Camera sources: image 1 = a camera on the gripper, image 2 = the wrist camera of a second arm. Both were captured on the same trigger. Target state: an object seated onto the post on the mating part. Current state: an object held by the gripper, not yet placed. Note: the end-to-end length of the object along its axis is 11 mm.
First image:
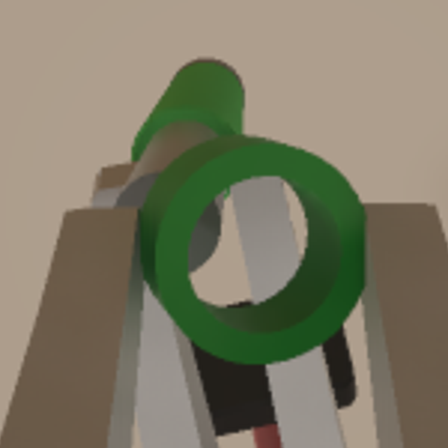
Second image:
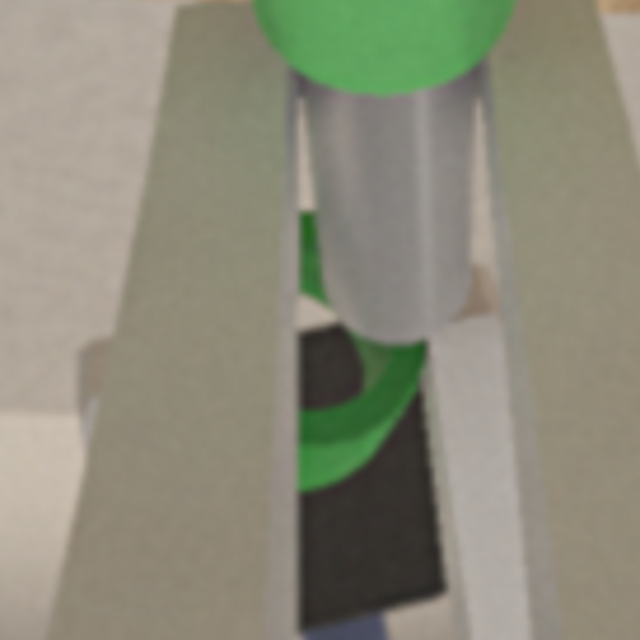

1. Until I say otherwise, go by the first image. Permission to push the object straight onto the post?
No. Swing the object's back end 15 deg left and 4 deg down in the image, pivoting on its leading end. Shift the object 7.7 mm left. Then slide it straight on.
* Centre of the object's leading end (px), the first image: x=237, y=236
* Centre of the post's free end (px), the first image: x=166, y=225
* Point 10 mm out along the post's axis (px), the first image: x=158, y=248
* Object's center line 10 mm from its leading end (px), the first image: x=264, y=254
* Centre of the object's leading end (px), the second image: x=306, y=322
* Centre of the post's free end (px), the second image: x=397, y=274
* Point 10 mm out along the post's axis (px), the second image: x=399, y=325
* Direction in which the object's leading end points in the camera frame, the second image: [0.26, -0.56, -0.79]
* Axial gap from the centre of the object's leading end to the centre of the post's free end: 5.7 mm
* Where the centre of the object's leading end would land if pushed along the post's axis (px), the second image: x=301, y=293
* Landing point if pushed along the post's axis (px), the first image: x=238, y=223
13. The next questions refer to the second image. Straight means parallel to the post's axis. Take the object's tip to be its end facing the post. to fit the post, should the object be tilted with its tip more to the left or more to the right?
left
